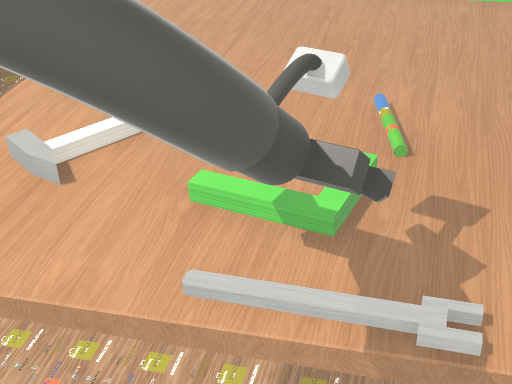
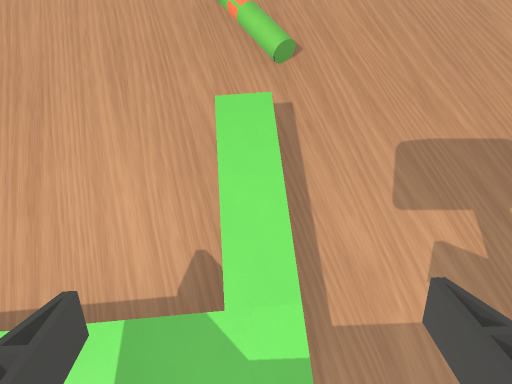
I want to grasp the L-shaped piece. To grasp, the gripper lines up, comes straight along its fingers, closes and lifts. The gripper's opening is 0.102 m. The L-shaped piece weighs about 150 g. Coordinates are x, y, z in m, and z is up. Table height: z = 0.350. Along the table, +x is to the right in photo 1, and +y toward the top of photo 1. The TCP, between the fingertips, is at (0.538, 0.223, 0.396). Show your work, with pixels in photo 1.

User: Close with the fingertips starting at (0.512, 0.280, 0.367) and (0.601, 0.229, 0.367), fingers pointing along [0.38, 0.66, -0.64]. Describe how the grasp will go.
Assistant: Open fingertips: (297, 176) and (389, 199)
Their height above the table: 0.017 m
Way in: clear.
The fingers overlap it by 0.020 m from their tips.
Width at the pads: 0.028 m
Once gripped, the pads press on it head-on.
Weight: about 150 g
Center of mass: (297, 194)
The pads can hold that.
Answer: It's held firmly, and lifts cleanly.
